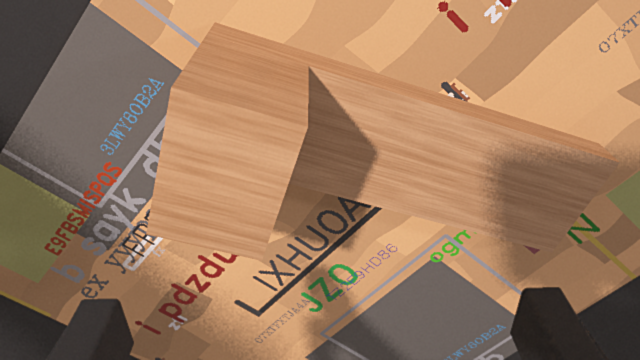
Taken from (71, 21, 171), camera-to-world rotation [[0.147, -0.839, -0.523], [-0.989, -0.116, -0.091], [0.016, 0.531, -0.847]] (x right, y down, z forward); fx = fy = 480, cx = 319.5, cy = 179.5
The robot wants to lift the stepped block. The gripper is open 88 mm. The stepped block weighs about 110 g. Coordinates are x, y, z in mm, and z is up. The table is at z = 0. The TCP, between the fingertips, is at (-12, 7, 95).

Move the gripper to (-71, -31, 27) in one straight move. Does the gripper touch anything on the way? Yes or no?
No

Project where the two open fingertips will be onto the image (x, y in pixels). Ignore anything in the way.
(283, 298) and (493, 292)

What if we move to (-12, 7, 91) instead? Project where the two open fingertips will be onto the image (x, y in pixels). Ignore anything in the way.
(134, 306) and (508, 296)

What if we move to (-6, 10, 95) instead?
(112, 302) and (510, 291)
